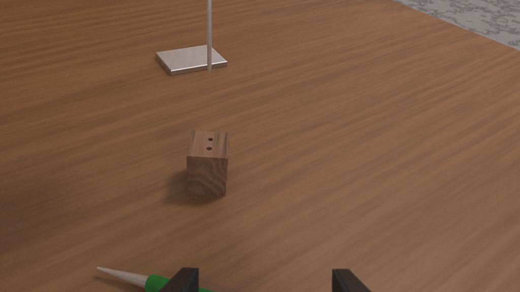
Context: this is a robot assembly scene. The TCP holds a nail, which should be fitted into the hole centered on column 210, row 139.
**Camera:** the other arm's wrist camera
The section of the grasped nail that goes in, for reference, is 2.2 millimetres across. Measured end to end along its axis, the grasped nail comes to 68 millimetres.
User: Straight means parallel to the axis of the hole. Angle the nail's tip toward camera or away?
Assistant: away

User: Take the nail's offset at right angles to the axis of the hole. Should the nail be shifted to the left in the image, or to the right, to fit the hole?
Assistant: It should be shifted to the right.

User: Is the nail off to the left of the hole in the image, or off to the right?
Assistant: It's off to the left.

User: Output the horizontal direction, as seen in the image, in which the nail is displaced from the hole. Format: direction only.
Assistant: left

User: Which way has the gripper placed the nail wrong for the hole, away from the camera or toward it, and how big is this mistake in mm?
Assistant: Away from the camera, 6.8 mm.
